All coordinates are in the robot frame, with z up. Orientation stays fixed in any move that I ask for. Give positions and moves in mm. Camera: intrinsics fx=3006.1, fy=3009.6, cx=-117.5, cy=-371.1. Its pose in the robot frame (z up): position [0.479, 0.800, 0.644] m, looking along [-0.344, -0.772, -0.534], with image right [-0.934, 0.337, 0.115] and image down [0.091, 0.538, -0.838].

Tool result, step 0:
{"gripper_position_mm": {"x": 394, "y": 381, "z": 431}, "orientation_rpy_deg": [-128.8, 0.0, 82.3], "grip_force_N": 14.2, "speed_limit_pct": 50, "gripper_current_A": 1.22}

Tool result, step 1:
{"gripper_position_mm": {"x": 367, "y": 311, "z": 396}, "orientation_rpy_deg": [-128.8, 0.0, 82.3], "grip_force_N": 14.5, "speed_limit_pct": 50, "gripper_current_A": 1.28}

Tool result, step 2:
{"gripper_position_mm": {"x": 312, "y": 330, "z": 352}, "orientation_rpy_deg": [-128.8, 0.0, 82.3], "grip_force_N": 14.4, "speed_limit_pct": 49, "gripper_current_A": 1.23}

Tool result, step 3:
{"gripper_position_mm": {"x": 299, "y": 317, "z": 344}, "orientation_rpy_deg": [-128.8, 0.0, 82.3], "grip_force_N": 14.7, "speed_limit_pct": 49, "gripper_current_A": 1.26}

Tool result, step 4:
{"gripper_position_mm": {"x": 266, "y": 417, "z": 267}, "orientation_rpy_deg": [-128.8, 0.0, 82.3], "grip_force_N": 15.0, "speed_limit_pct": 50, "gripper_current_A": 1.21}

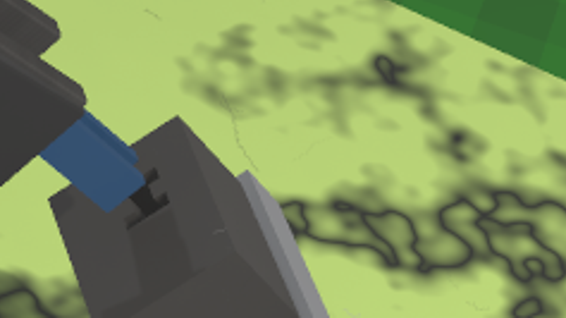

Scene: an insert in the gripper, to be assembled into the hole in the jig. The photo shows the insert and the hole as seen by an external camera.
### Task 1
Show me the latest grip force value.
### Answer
15.0 N
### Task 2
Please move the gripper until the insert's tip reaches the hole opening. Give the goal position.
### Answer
{"x": 261, "y": 416, "z": 261}
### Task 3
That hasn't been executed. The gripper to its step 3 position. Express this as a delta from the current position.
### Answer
{"x": 33, "y": -100, "z": 77}
